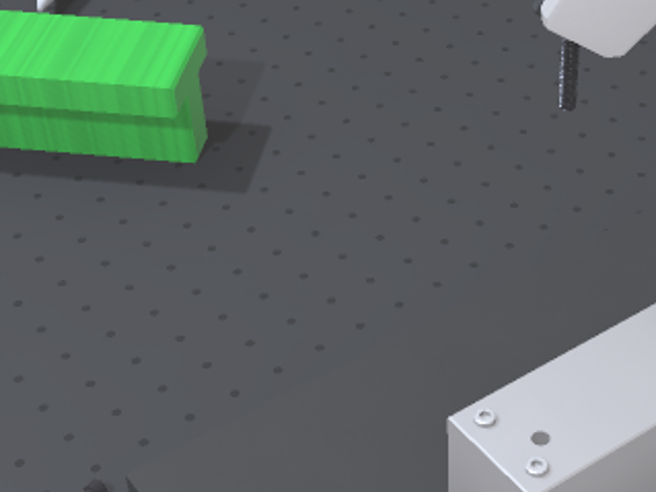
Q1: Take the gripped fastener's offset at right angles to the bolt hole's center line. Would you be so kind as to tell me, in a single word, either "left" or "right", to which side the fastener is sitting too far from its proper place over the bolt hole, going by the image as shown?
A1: right

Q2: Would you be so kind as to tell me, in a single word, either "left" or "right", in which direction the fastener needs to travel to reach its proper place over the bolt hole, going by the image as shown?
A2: left

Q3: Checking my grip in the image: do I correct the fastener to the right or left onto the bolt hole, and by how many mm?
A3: Left, 2 mm
